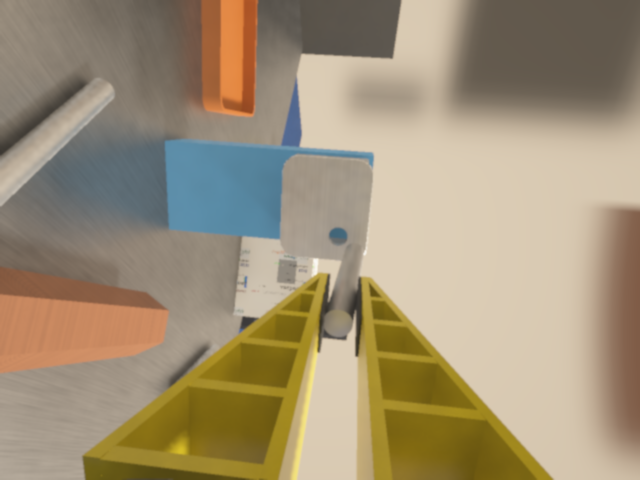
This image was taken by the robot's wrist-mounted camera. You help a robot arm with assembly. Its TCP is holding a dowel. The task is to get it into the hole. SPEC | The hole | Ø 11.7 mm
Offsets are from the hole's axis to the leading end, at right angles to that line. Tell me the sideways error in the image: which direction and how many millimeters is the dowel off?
Right, 10.9 mm
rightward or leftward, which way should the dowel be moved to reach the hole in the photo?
leftward
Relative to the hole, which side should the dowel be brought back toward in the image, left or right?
Left
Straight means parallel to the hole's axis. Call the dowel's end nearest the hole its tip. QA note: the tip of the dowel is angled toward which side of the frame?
Right
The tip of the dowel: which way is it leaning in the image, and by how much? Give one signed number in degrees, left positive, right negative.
-3°
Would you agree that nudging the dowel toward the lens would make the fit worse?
No
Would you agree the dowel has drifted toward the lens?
No
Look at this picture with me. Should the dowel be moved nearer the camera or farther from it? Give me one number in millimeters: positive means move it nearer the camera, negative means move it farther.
+4.4 mm
